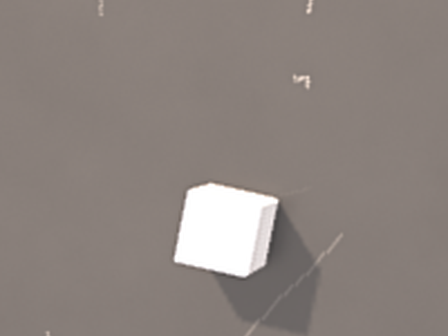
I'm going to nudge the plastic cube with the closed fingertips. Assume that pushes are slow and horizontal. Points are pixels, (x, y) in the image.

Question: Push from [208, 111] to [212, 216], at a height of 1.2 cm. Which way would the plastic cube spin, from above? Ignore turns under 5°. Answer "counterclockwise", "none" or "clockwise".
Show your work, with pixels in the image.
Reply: In the image, it goes mostly down.
The center of mass is at [228, 229].
The push's line passes left of the center of mass.
Pushing down, left of the center of mass, turns it counterclockwise.
Answer: counterclockwise
